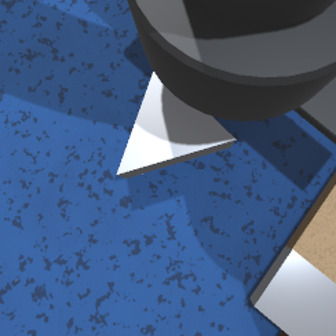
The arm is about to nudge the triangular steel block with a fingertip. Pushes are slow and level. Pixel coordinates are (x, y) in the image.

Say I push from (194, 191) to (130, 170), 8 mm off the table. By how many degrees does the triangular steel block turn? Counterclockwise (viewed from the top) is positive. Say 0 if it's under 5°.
-26

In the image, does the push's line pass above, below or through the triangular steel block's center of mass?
Below it

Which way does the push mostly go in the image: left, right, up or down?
left
